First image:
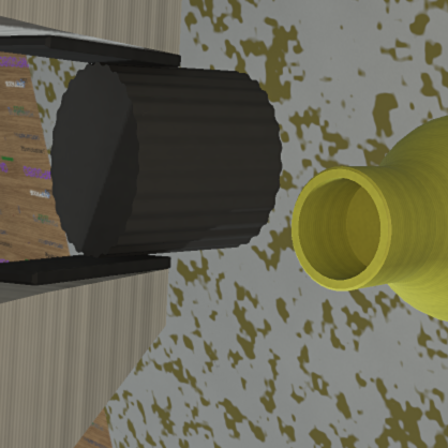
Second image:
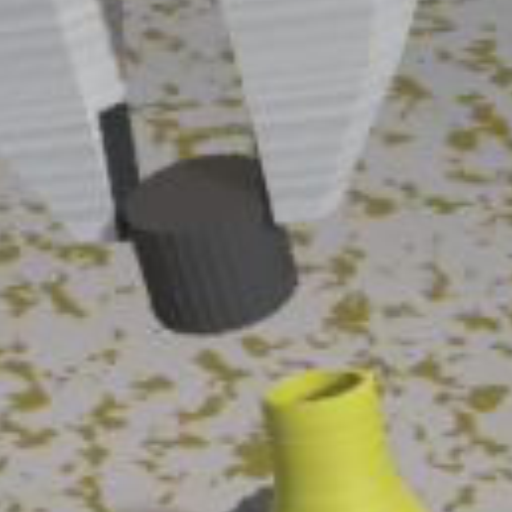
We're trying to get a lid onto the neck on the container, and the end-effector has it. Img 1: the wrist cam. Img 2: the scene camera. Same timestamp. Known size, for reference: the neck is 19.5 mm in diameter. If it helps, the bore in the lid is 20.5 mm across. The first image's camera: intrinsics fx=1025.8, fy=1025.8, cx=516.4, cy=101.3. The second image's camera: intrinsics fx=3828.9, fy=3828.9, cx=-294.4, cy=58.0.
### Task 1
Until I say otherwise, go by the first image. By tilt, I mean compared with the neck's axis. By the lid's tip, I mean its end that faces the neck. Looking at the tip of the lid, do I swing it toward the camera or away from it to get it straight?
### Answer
Away
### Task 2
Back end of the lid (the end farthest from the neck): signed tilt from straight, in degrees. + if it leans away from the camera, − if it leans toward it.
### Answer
15°
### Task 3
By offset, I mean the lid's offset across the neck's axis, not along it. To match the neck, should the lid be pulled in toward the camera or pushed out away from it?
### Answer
Pulled in
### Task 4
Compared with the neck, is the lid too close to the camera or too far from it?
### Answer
Too far
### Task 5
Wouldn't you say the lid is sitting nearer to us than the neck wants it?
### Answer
No
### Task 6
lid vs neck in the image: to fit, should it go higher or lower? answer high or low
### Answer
low
